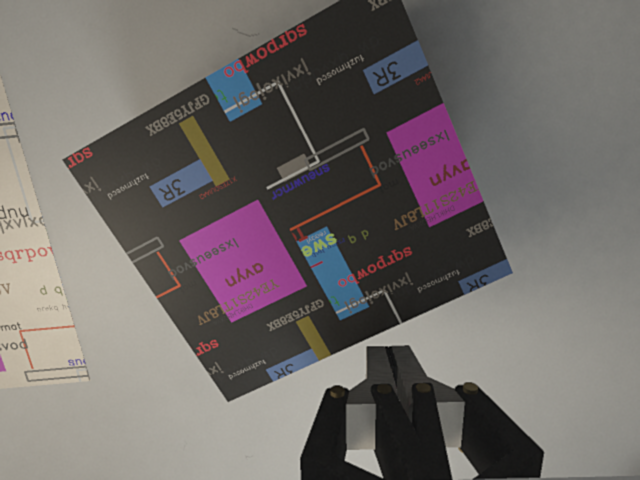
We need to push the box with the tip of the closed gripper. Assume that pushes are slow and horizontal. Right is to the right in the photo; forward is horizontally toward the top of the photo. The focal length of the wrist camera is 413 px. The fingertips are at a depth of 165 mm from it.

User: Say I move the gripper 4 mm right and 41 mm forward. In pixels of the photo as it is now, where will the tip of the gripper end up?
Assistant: (402, 267)

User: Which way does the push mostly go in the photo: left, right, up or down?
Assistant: up

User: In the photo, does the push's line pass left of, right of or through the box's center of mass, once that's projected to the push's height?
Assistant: Right of it

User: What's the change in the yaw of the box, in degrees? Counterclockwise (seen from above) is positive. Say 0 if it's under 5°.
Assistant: 16
